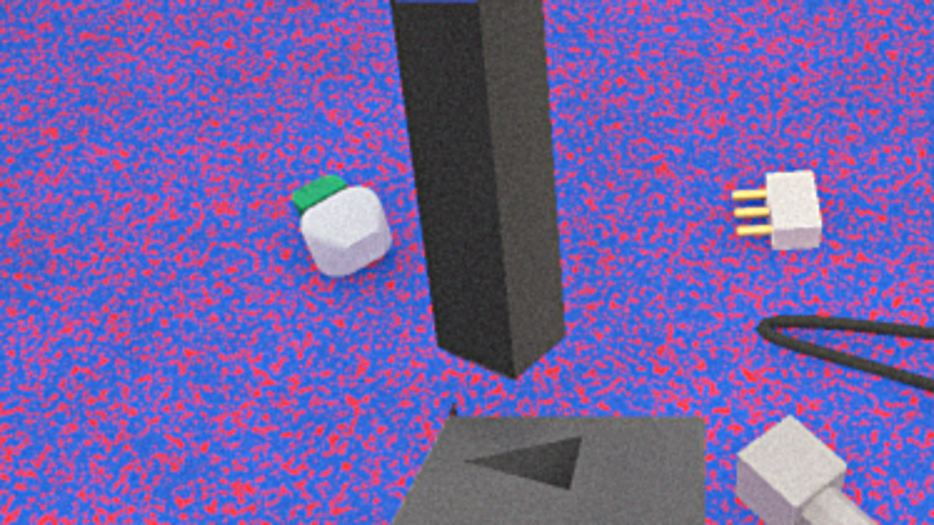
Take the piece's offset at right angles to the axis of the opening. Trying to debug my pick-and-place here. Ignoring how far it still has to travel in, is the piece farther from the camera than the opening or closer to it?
Farther
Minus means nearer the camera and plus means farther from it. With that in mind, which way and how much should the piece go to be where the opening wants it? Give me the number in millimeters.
-2.0 mm
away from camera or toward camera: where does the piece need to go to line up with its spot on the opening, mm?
toward camera, 2.0 mm
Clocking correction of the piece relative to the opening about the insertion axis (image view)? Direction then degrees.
CCW 15 deg
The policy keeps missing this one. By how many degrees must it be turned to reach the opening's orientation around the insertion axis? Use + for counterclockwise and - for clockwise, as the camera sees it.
15°
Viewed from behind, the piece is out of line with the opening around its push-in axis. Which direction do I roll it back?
Counterclockwise
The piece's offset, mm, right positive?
-2.2 mm
